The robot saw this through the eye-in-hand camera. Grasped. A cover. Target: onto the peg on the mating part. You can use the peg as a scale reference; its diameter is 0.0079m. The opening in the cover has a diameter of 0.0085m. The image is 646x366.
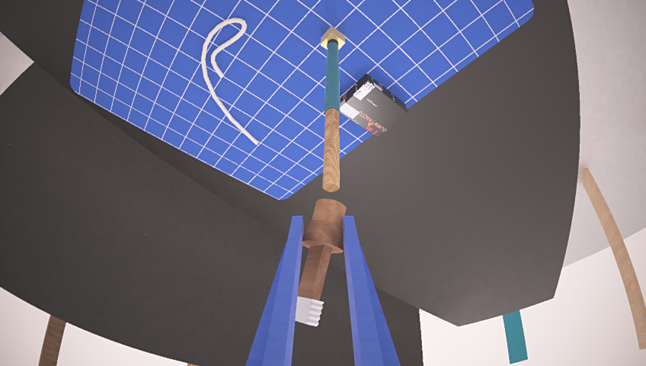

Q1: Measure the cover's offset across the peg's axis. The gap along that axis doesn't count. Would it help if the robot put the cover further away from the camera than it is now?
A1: No

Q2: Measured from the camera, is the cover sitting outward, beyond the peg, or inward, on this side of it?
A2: Outward

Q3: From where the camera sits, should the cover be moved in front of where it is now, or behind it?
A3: in front

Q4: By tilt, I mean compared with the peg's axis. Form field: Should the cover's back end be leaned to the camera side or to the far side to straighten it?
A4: The back end should be leaned 13° to the camera side.

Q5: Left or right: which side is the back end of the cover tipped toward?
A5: Left

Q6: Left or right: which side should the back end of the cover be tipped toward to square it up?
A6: Right
